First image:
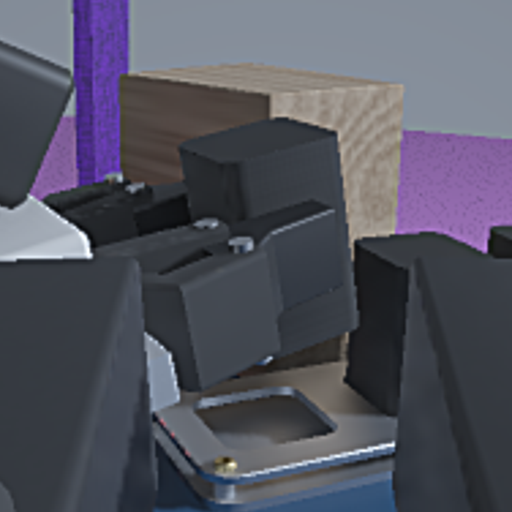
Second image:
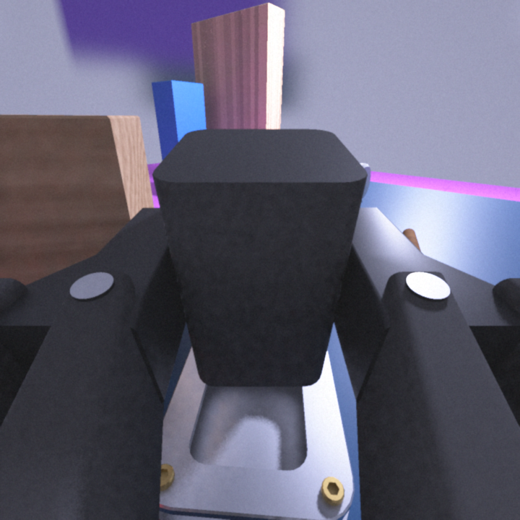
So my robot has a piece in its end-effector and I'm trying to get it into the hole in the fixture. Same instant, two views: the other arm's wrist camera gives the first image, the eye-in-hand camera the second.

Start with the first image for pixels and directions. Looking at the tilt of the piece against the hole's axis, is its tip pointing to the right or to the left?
Right
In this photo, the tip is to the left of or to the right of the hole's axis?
Right
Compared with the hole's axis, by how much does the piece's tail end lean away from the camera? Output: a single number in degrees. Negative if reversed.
-4
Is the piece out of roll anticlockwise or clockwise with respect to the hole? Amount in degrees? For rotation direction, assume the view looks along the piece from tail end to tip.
Anticlockwise, 4°
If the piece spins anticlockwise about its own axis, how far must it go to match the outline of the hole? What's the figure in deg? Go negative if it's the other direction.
-4
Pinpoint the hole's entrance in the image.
x=263, y=416
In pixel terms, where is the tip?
x=283, y=325
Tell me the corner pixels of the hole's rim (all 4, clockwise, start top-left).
x=185, y=402, x=291, y=383, x=345, y=431, x=231, y=454
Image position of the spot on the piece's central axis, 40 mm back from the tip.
x=259, y=163
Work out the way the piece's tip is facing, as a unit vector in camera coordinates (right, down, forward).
[0.13, 0.84, 0.52]
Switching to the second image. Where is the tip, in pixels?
x=260, y=334
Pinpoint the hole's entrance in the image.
x=251, y=409
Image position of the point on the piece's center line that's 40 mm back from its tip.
x=260, y=184
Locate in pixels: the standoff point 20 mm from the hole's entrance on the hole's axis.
x=251, y=357
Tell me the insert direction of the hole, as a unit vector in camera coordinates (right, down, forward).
[-0.01, 0.89, 0.45]
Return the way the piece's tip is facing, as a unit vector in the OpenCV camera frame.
[0.00, 0.80, 0.60]
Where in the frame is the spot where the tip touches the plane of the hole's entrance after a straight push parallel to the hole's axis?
x=259, y=398
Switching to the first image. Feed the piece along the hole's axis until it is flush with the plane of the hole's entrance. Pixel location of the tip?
x=280, y=416
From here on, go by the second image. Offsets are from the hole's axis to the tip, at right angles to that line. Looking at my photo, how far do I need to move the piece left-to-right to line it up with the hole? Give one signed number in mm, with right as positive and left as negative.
-2.2 mm
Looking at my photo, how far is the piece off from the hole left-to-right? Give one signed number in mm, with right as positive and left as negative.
+2.2 mm
